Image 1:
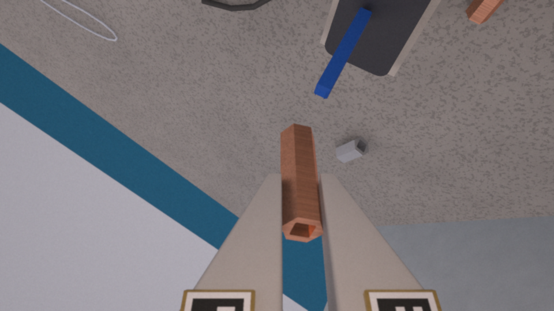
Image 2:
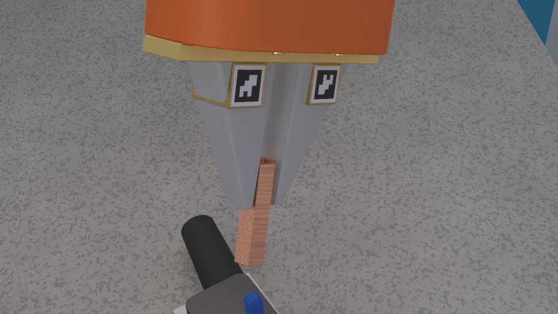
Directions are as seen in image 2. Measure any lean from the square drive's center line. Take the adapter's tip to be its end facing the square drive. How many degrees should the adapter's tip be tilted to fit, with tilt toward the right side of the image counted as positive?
12.4°
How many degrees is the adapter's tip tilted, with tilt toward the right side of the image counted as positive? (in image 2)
-12.4°
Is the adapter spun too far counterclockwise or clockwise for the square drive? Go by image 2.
Clockwise
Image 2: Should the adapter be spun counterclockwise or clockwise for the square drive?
Counterclockwise
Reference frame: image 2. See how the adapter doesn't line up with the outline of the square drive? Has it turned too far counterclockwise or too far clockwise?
clockwise
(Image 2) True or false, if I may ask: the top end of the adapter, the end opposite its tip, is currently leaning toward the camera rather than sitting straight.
False
